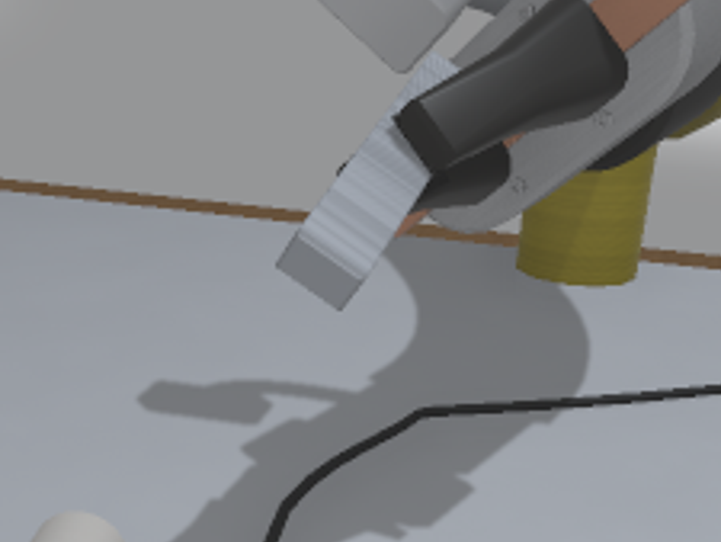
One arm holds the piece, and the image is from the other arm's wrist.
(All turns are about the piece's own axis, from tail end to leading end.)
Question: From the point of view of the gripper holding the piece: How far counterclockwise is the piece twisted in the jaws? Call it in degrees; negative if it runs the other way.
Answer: -11
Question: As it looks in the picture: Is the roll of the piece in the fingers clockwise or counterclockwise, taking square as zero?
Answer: counterclockwise
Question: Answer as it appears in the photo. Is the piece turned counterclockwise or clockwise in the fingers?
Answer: counterclockwise
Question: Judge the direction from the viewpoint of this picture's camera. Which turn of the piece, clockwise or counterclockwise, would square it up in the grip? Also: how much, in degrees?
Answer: clockwise, 11°
